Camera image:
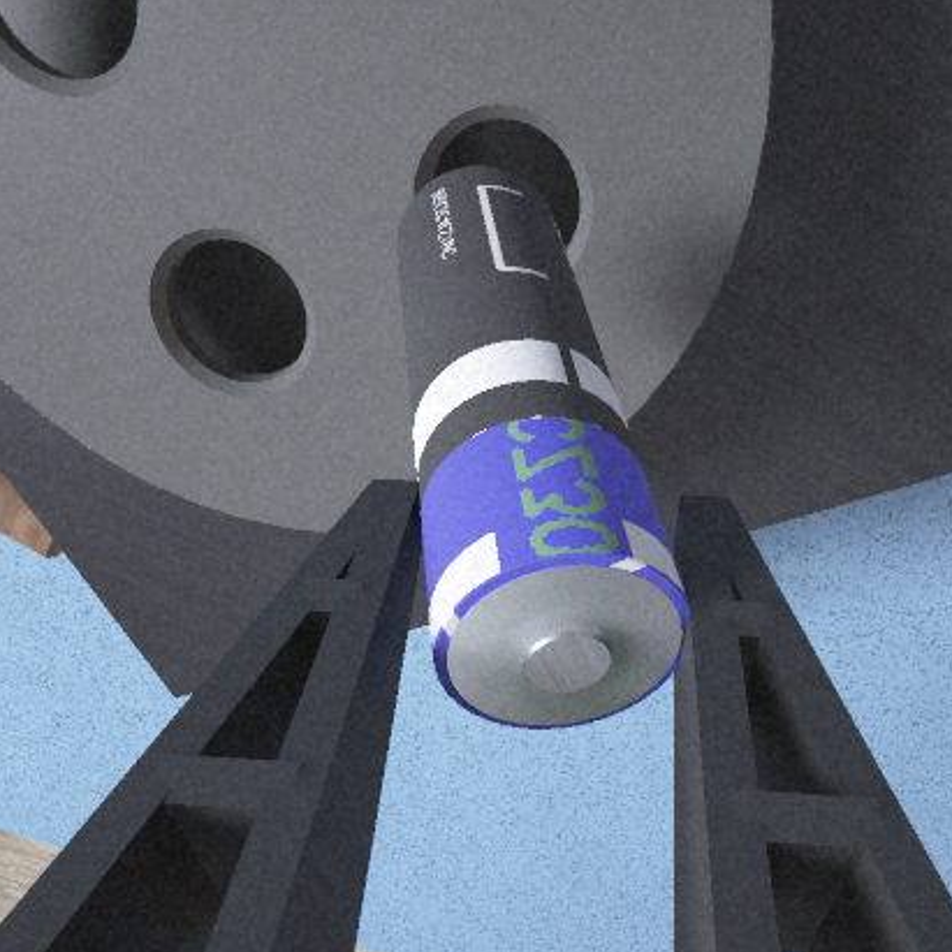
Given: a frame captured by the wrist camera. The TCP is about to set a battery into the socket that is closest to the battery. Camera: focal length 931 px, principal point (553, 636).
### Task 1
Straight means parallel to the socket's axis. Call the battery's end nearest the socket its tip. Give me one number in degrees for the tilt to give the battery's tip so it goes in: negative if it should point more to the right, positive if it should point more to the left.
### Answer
-12°
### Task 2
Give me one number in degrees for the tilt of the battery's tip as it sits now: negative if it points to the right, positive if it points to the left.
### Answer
+12°
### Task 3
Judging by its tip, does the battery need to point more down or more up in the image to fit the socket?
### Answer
down
